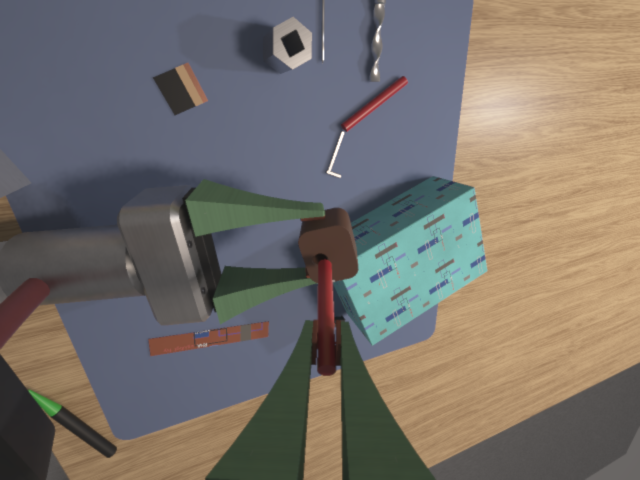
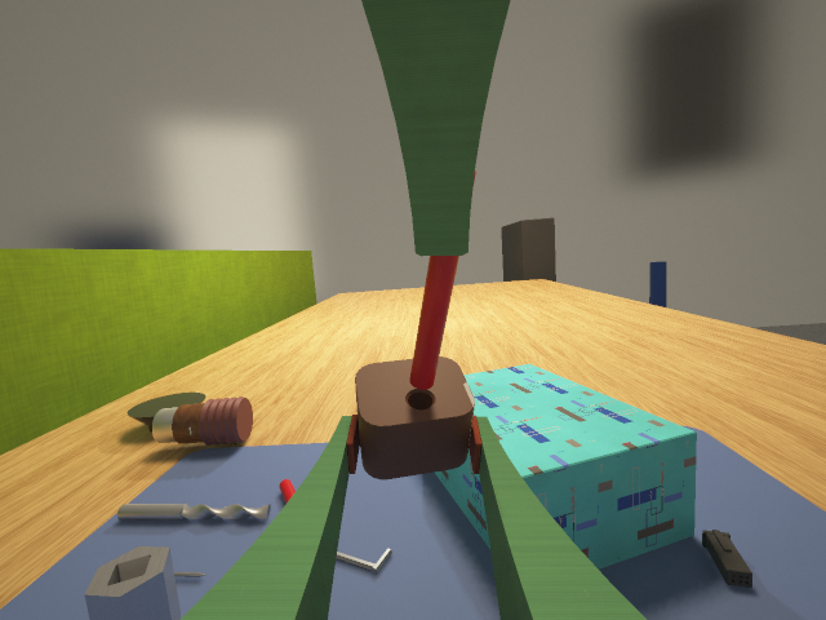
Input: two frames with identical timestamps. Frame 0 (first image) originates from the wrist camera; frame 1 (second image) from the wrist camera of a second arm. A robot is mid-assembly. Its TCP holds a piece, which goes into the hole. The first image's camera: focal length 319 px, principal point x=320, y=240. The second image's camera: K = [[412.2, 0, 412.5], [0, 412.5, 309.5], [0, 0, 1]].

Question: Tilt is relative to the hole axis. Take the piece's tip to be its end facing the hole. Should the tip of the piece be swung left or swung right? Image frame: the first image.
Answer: It should be swung right.
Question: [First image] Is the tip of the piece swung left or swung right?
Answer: It's swung left.
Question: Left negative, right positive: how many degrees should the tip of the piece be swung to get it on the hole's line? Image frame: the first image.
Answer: 2°
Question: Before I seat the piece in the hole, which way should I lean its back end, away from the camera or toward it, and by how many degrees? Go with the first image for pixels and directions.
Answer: Toward the camera, by 6 degrees.
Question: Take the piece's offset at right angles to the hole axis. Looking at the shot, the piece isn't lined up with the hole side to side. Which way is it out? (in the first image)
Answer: Right
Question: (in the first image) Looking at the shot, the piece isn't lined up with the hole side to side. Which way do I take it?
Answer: Left
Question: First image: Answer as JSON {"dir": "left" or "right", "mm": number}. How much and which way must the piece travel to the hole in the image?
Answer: {"dir": "left", "mm": 2.9}
